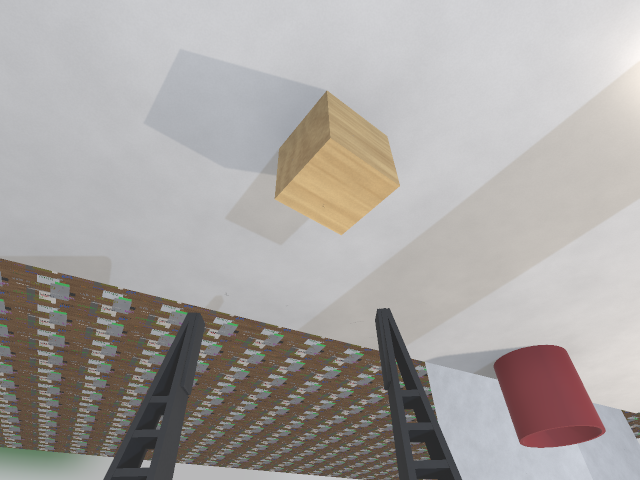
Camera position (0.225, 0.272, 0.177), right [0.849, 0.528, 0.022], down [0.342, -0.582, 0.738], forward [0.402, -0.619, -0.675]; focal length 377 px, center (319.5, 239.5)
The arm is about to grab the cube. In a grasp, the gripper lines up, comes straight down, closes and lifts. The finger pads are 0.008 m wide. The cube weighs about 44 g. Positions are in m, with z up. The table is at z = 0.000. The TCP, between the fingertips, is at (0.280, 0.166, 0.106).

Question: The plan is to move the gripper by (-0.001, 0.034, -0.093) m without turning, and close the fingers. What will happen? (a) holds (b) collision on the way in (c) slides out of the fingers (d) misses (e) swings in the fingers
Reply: c

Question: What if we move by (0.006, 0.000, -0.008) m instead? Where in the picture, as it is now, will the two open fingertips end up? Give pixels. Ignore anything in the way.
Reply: (222, 303) and (385, 300)

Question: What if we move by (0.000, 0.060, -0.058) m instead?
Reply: (287, 103) and (457, 100)

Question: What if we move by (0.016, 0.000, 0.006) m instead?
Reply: (241, 343) and (411, 339)

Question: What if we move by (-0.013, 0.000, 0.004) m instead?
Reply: (162, 318) and (346, 314)
